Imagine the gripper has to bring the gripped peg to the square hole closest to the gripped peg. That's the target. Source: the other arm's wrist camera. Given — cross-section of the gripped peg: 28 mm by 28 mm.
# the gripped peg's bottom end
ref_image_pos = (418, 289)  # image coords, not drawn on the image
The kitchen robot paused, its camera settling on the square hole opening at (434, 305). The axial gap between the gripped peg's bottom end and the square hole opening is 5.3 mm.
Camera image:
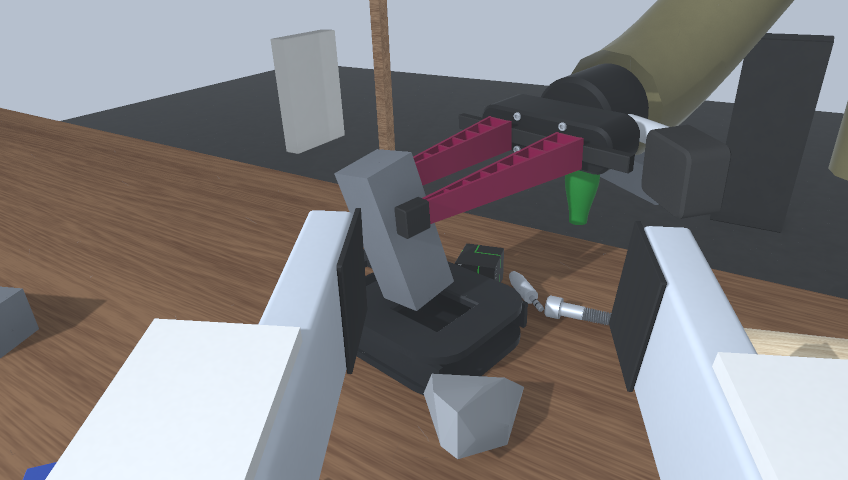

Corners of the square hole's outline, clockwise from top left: (391, 307), (431, 283), (476, 303), (437, 330)
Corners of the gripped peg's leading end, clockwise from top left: (384, 297), (420, 270), (454, 281), (416, 311)
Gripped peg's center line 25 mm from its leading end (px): (404, 250)
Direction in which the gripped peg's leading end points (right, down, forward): [0.29, 0.85, 0.44]
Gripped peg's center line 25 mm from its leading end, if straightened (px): (416, 248)
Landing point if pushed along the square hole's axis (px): (418, 298)
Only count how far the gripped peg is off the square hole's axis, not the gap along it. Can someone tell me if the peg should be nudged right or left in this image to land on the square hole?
It should be nudged right.
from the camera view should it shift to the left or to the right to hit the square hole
to the right
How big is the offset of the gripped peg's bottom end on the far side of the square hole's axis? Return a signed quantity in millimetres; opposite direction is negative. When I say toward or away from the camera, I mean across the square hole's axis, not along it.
7.9
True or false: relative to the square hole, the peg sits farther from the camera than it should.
True
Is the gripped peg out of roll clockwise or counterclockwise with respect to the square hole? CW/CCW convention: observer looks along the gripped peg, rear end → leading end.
Clockwise
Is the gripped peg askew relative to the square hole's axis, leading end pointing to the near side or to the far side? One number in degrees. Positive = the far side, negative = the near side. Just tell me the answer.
0
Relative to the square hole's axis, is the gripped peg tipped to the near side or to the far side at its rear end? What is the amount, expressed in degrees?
0°
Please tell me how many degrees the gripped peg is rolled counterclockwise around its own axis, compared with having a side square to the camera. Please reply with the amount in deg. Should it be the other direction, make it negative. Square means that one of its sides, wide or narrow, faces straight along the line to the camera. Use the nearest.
31
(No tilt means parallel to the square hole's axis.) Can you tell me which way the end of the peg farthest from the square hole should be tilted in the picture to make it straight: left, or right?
Right
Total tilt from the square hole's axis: 15°
